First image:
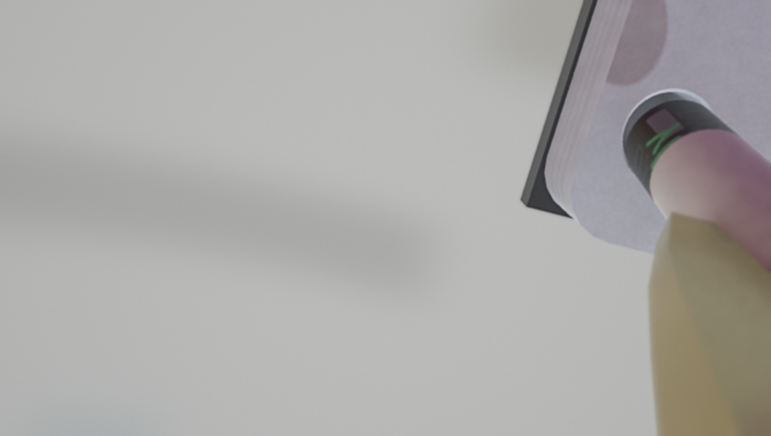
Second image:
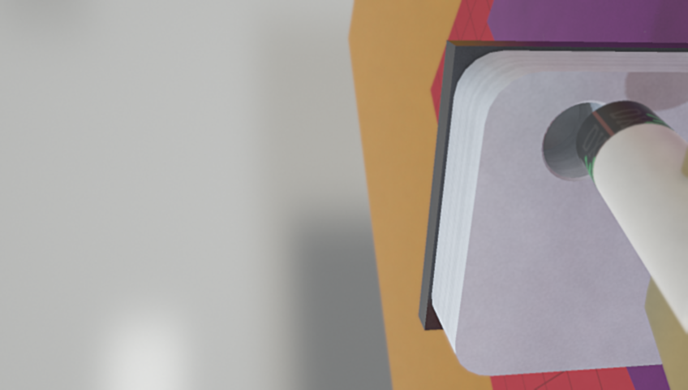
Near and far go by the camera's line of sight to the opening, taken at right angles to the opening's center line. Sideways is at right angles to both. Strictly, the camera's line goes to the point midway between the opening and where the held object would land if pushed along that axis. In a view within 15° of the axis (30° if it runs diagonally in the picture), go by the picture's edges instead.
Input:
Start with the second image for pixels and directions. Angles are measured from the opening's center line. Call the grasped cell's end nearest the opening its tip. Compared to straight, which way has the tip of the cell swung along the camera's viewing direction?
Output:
Away from the camera
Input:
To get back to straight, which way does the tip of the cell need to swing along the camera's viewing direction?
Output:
Toward the camera
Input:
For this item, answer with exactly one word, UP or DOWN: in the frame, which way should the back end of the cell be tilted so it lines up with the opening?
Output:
UP
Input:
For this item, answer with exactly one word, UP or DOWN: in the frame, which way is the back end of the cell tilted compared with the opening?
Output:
DOWN
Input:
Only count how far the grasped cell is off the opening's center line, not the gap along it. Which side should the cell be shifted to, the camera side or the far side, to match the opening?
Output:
The far side, 2.5 mm.
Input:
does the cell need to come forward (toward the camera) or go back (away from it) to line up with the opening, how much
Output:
back, 2.5 mm
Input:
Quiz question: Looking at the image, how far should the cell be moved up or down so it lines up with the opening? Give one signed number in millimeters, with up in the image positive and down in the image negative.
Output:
-3.8 mm
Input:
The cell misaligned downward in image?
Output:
No
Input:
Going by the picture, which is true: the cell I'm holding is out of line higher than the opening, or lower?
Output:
higher
